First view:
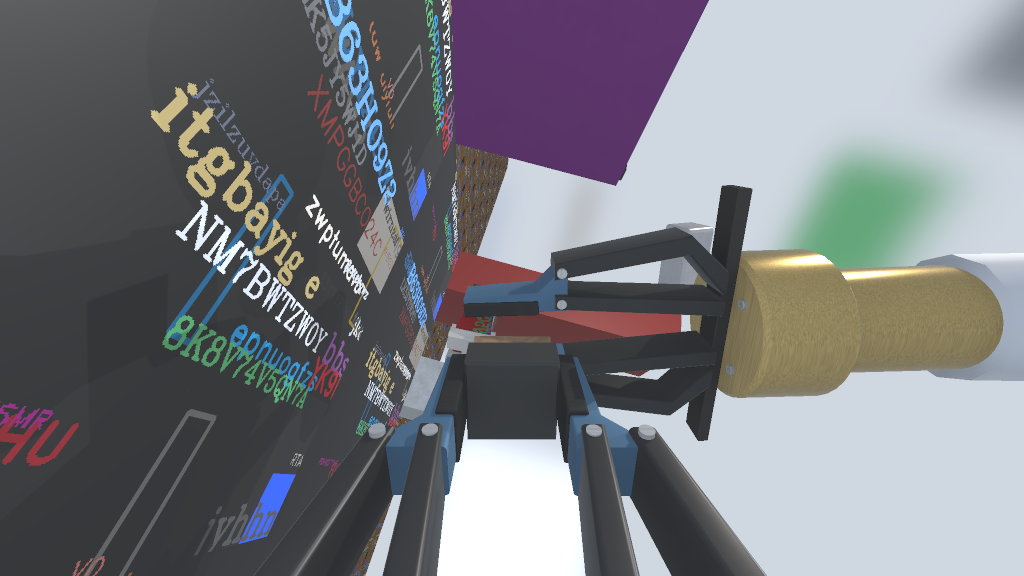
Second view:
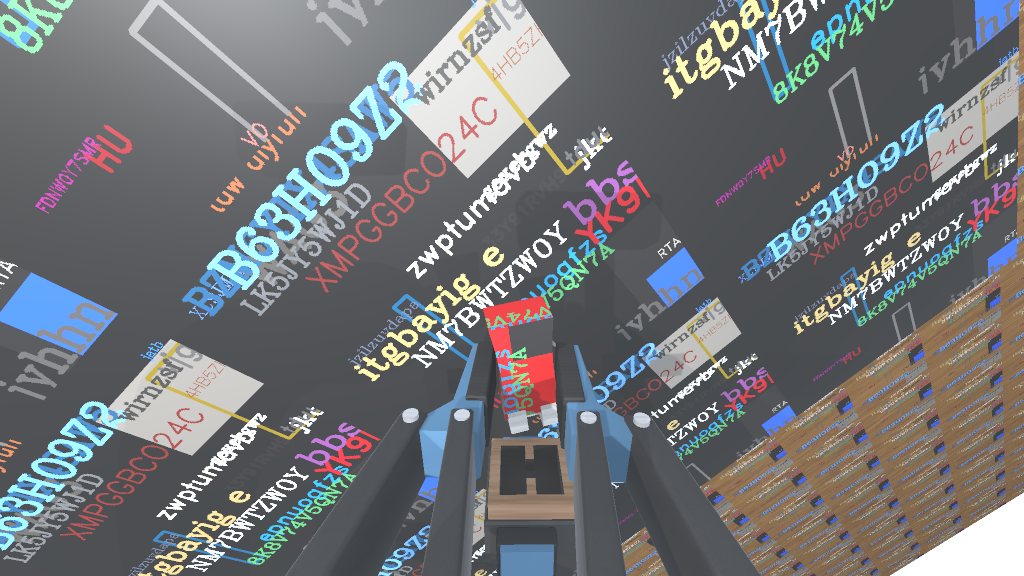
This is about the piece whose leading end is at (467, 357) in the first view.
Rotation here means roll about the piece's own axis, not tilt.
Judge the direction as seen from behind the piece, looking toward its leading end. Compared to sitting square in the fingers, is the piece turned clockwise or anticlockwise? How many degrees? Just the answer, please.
13.1 degrees anticlockwise
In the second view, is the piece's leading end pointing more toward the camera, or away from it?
away
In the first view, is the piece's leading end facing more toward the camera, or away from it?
toward
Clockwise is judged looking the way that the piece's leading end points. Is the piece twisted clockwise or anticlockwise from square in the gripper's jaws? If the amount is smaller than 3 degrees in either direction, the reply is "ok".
anticlockwise
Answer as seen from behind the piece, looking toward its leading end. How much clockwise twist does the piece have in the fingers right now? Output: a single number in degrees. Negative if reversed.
-13.1
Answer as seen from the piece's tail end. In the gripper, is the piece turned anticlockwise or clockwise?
anticlockwise
